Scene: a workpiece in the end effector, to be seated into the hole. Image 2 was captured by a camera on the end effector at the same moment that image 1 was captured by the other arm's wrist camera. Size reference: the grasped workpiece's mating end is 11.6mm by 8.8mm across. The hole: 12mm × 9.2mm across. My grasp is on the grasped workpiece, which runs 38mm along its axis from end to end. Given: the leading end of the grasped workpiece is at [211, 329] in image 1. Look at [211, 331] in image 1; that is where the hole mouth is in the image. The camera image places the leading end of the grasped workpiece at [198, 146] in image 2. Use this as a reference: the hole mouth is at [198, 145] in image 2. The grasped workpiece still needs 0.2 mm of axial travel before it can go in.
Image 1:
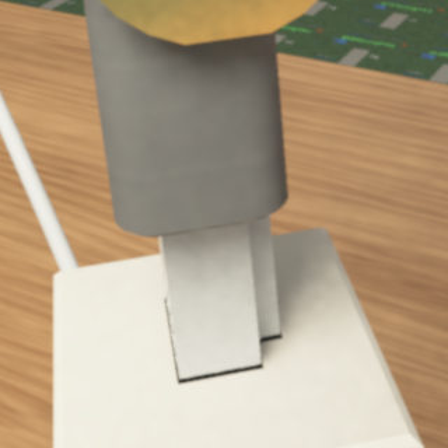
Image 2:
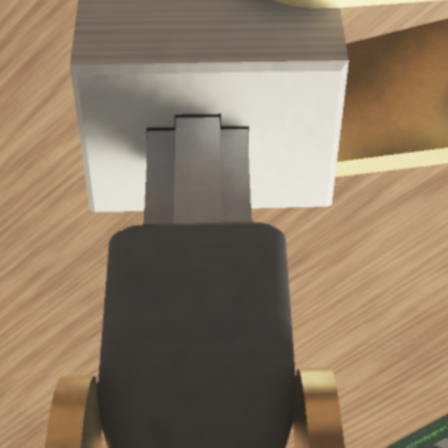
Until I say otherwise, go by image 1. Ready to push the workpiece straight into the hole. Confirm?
Yes. It's lined up and straight, so push it straight in.
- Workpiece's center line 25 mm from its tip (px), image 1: [180, 58]
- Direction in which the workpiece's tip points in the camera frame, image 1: [0.07, 0.94, 0.34]
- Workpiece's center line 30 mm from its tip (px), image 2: [197, 391]
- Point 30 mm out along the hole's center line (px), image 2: [197, 389]
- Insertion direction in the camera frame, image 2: [-0.06, -0.66, 0.75]
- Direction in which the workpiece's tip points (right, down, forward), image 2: [-0.06, -0.66, 0.75]
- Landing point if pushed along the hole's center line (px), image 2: [198, 145]
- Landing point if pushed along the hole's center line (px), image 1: [211, 331]
